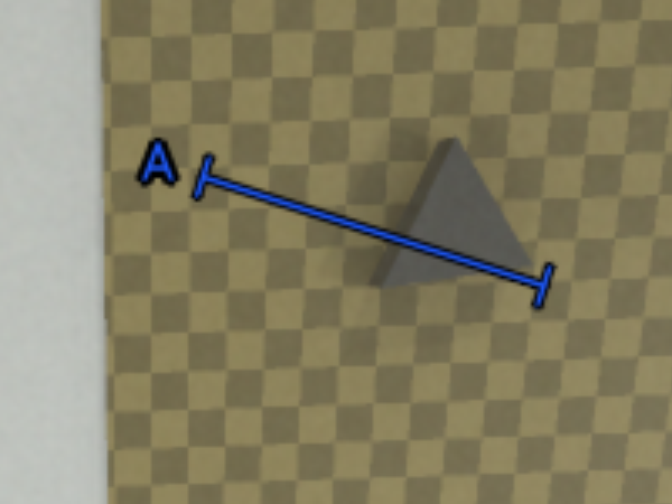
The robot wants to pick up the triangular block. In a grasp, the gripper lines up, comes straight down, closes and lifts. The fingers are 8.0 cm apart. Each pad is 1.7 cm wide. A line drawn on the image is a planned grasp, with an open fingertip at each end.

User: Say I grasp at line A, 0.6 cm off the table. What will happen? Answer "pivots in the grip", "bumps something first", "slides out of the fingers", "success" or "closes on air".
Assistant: success
